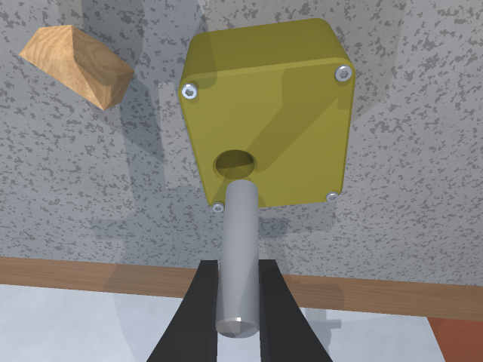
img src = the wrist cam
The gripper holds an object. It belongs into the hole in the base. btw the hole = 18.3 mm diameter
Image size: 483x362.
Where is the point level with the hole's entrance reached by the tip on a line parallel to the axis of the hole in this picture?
(241,175)

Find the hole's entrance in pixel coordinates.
(235,167)

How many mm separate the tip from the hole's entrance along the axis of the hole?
10.2 mm

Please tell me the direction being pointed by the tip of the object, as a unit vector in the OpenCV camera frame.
[0.03, -0.68, 0.73]

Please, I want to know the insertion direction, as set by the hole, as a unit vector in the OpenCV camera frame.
[-0.01, -0.68, 0.73]

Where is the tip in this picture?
(242,190)

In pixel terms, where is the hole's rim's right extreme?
(254,167)

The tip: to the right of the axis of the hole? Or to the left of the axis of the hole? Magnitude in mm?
Right, 3.1 mm

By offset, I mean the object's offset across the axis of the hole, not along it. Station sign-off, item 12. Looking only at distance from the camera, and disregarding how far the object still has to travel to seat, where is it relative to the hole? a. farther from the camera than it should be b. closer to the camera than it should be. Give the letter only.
a

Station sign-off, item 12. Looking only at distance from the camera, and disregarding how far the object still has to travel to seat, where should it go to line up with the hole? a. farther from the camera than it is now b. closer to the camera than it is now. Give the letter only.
b

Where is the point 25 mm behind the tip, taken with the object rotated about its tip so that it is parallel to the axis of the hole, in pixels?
(243,234)

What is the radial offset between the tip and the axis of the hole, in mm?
5.7 mm
